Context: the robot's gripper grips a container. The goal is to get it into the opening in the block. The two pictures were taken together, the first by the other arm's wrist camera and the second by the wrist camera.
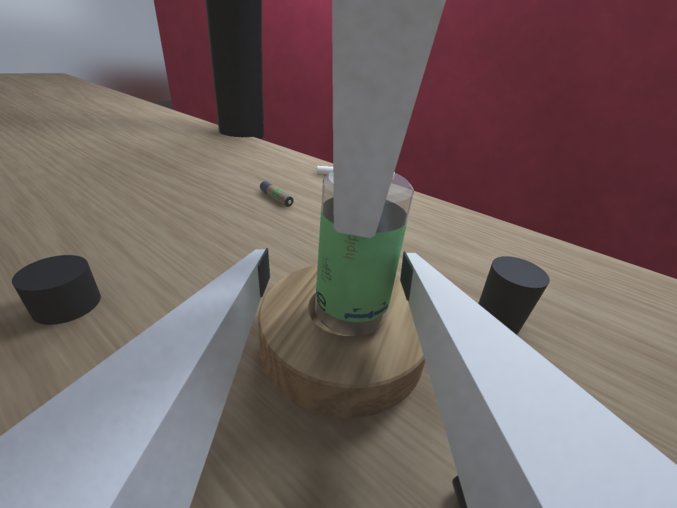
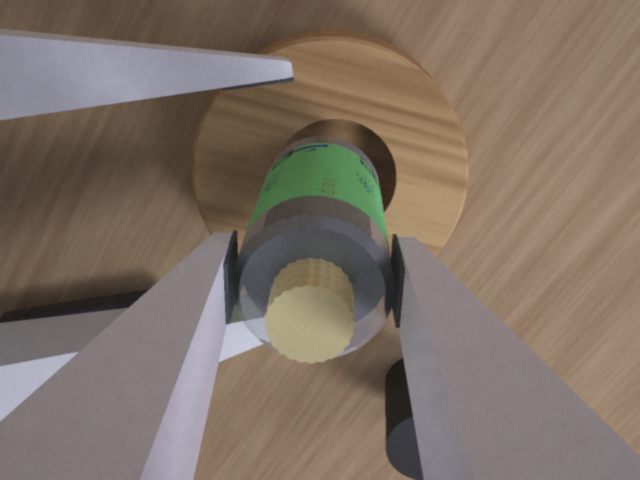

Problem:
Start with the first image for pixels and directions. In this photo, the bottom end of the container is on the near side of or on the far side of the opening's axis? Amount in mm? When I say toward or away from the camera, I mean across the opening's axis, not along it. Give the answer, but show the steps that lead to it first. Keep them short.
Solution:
The first image: leading end at [350, 311], opening at [345, 308]
The second image: leading end at [322, 189], opening at [335, 179]
Let g be the gap along the axis, d the offset away from the first image's camera, and s the offset to the right in the first image
s ≈ 2.7 mm
In the first image it looks -1.5 mm out along the axis: 0.75 g + 0.67 d - 0.01 s = -1.5
In the second image it looks -3.8 mm across the axis (right is positive): 1.0 d + 0.08 s = -3.8
Solving: g = 1.6 mm, d = -4.0 mm
Answer: 4.0 mm to the near side
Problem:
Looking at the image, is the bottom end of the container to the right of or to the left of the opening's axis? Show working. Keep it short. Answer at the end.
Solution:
Leading end at [350, 311], opening at [345, 308]
Gap along the axis ≈ 1.6 mm
Pushed straight in, it lands at [350, 314]
Its miss has a component of 5.6 px right
Scale that way ≈ 2.03 px/mm
Offset = 5.6 / 2.03 = 2.8 mm
Answer: Right
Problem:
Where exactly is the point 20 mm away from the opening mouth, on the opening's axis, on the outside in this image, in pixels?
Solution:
[349, 275]
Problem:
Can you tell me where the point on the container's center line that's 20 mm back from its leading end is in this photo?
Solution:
[355, 278]
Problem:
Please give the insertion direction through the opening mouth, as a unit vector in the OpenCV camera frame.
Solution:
[-0.08, 0.84, 0.54]
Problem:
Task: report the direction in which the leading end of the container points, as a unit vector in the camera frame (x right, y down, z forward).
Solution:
[-0.08, 0.84, 0.54]
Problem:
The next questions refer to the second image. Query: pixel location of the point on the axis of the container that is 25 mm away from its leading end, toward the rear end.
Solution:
[319, 220]
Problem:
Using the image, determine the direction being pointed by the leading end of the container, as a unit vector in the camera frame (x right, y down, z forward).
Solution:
[0.04, -0.40, 0.91]
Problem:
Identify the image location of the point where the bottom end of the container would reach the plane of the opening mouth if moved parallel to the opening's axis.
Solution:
[322, 187]
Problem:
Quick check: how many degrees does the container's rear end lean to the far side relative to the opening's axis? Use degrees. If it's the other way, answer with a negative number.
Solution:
0
